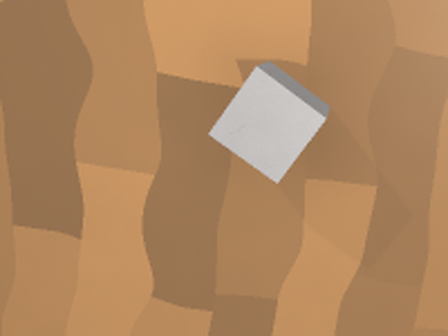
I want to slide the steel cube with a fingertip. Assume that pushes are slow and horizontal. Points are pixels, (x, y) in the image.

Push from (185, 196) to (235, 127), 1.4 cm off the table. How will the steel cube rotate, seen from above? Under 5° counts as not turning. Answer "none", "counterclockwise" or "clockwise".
clockwise
